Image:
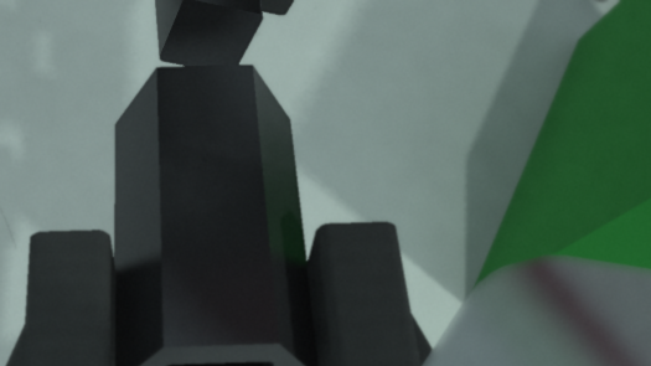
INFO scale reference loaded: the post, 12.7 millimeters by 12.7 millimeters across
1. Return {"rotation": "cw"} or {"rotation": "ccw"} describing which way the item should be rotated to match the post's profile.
{"rotation": "cw"}

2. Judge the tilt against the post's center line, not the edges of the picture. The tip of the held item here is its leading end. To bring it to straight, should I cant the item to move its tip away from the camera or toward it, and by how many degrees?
Tip toward the camera, 2°

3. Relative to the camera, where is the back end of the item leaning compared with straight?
Toward the camera

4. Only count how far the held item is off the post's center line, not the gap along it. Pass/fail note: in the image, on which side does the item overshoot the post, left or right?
Left

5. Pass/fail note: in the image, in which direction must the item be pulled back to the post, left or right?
Right

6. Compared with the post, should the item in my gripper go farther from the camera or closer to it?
It should go closer to the camera.

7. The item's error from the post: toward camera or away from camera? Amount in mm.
Away from camera, 3.3 mm.

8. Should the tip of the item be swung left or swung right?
It should be swung left.

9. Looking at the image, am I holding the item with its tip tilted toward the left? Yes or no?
No

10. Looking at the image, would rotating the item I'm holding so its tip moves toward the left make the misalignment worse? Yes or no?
No
